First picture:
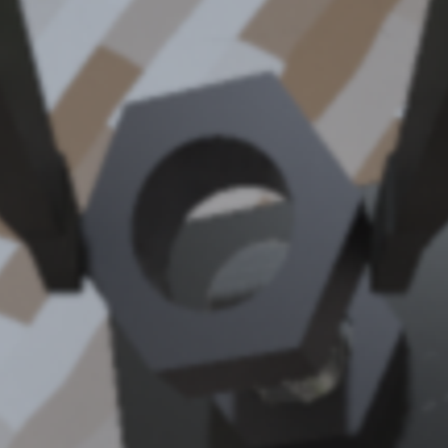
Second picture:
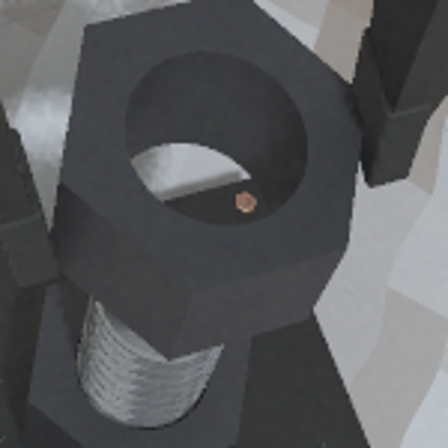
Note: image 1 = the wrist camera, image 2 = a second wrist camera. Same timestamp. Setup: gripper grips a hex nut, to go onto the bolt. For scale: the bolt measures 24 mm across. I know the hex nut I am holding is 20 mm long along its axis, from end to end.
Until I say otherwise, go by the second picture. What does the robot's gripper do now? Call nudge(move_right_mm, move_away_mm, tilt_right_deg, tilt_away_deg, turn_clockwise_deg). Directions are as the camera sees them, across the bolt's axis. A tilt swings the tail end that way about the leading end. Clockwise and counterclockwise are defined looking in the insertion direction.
nudge(0.1, 0.1, 0, 0, 0)
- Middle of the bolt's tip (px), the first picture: (267, 306)
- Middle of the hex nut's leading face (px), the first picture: (241, 268)
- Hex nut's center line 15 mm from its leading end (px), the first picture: (219, 236)
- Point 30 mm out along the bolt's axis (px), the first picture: (229, 252)
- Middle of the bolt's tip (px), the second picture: (166, 294)
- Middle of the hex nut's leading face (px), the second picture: (189, 221)
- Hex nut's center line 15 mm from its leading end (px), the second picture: (209, 161)
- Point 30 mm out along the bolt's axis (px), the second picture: (200, 190)
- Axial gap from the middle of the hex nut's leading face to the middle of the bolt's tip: 22.0 mm
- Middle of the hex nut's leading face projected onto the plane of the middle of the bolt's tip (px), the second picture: (165, 294)
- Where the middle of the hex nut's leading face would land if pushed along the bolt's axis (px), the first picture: (267, 306)
